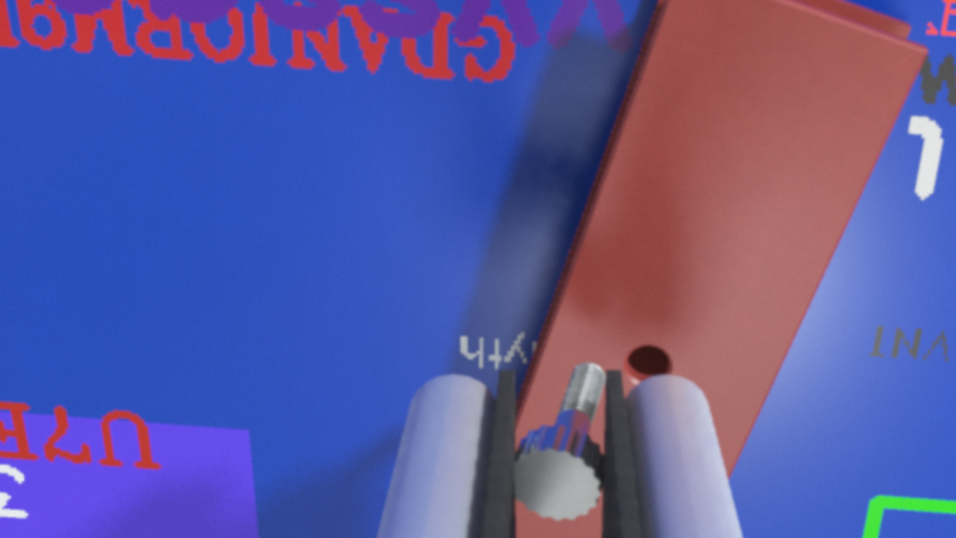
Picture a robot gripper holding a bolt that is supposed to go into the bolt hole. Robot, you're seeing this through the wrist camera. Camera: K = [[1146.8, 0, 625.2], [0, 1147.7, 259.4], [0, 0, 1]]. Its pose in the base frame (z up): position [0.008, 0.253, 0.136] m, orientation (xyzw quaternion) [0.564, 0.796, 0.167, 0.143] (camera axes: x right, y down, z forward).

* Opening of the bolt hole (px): (647, 366)
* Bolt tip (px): (588, 375)
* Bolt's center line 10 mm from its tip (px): (571, 430)
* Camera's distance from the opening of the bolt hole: 14.3 cm
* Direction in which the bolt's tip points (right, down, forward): [0.16, -0.51, 0.84]
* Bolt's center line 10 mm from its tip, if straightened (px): (582, 423)
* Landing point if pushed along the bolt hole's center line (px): (594, 336)

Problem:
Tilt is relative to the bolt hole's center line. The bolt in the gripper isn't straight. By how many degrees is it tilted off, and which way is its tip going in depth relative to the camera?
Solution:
6°, tip toward the camera

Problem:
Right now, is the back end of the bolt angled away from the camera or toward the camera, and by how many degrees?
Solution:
Away from the camera, 6 degrees

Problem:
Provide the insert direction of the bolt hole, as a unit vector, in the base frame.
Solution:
[0.00, 0.00, -1.00]

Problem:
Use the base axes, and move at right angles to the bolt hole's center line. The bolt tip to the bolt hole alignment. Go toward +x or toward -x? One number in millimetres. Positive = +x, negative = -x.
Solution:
2

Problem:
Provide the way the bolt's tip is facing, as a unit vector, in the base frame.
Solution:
[-0.13, 0.09, -0.99]

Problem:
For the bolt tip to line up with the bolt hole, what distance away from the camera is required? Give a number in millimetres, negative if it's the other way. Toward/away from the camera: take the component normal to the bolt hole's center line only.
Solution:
4

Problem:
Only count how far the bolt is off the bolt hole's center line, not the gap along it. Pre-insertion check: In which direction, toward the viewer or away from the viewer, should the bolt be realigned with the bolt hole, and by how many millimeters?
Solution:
Away from the viewer, 4 mm

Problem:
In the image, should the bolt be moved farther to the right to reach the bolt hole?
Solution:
Yes

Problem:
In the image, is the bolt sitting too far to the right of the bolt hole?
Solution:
No

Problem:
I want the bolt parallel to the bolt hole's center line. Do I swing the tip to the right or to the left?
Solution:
Left

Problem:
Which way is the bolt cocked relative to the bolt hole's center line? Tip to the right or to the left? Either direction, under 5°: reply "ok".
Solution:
Right
